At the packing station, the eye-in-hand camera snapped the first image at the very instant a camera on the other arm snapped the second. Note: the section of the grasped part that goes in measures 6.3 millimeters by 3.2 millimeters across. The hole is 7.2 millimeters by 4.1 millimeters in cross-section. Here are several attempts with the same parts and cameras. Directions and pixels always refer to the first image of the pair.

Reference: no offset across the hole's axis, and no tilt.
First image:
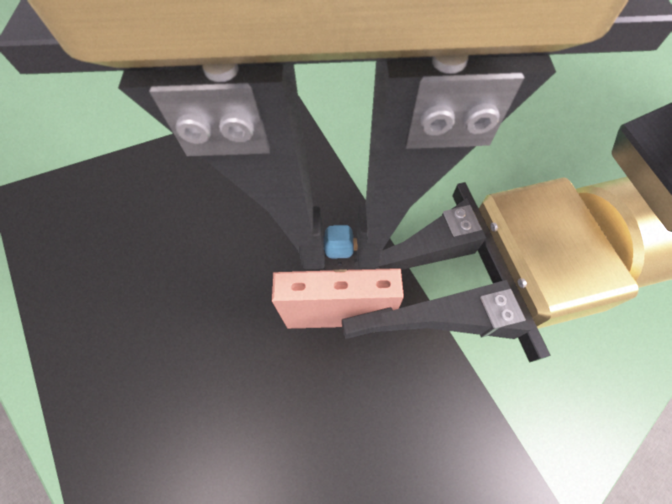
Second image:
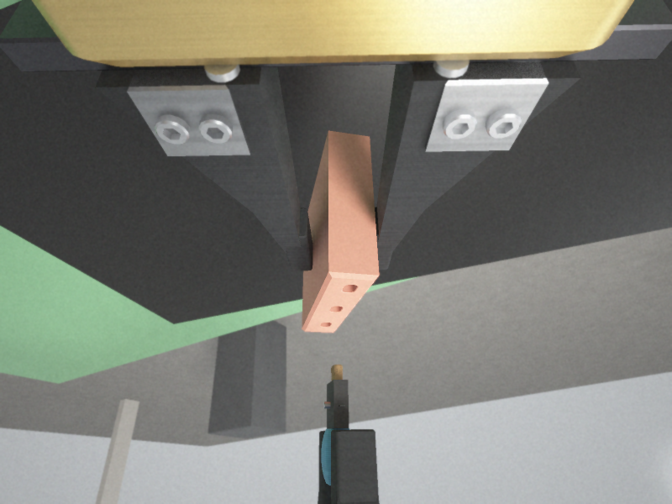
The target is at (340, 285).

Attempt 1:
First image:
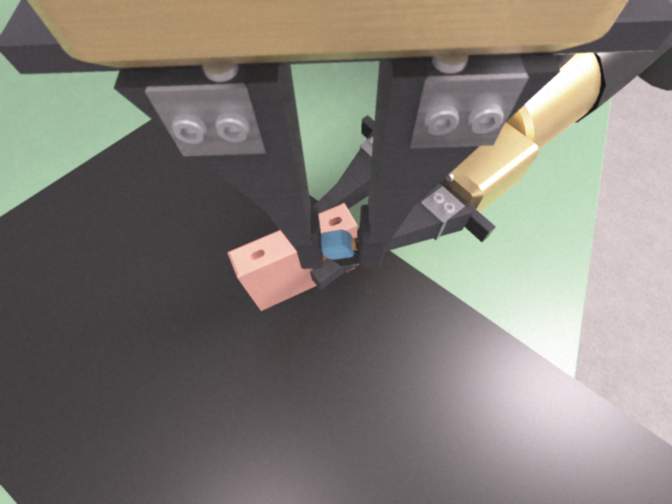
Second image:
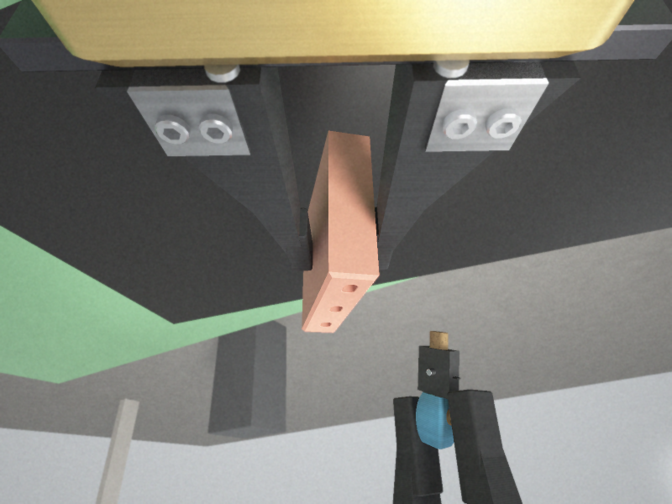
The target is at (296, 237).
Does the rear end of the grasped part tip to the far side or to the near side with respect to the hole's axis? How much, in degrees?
7° to the near side
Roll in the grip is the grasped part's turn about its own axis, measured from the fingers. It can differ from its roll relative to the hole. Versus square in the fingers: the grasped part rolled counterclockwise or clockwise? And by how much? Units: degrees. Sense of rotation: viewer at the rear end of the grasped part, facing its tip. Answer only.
1° counterclockwise
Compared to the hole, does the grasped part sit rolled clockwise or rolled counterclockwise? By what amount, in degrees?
25° clockwise
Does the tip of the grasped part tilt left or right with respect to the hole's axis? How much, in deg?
19° right
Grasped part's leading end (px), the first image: (357, 262)
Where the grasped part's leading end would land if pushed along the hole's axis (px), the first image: (356, 272)
